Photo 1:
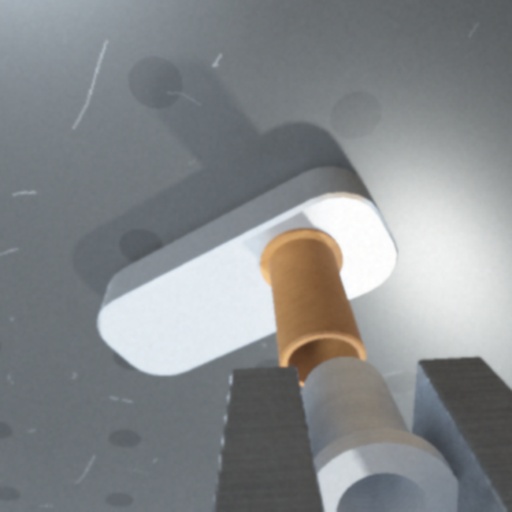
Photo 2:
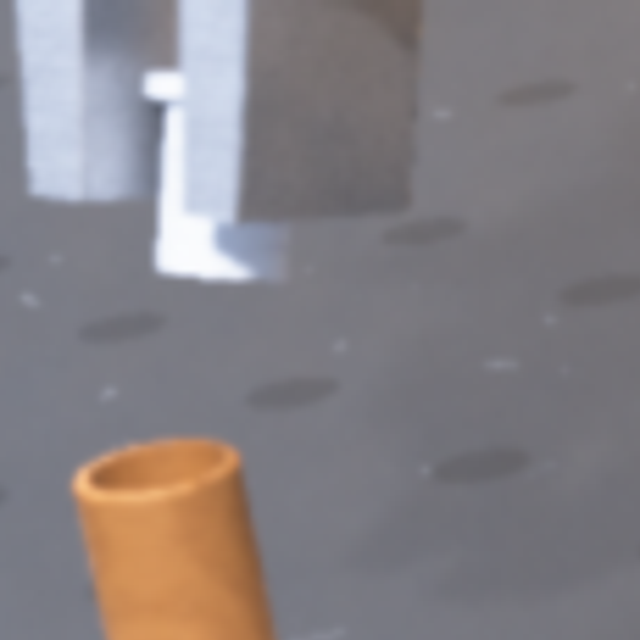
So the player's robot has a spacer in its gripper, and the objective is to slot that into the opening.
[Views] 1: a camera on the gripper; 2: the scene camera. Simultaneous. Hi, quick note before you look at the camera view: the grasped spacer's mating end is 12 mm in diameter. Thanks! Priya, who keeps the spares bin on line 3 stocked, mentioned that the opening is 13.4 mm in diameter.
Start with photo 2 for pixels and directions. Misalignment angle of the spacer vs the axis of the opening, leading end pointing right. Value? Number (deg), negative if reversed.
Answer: -15
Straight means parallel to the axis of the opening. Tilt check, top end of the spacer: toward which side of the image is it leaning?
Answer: Right
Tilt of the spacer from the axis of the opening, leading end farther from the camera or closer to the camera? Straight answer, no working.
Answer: closer
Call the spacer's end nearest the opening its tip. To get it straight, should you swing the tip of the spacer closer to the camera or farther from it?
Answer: farther
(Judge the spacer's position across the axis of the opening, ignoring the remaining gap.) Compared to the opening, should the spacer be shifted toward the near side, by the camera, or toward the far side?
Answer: Toward the near side, 8.1 mm.
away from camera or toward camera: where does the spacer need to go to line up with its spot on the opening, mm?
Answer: toward camera, 8.1 mm
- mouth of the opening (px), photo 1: [323, 362]
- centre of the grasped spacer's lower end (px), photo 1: [344, 396]
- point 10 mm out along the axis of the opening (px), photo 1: [334, 415]
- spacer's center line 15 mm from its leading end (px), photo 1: [375, 489]
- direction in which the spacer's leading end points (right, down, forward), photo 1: [0.01, -0.17, 0.99]
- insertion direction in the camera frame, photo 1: [-0.03, -0.50, 0.86]
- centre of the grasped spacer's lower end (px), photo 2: [221, 274]
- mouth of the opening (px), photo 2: [155, 467]
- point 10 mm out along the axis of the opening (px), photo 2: [134, 366]
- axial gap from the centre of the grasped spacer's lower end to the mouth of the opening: 14.9 mm
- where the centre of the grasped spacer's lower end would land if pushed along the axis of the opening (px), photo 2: [251, 423]
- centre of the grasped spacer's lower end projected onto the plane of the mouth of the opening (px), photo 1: [324, 313]
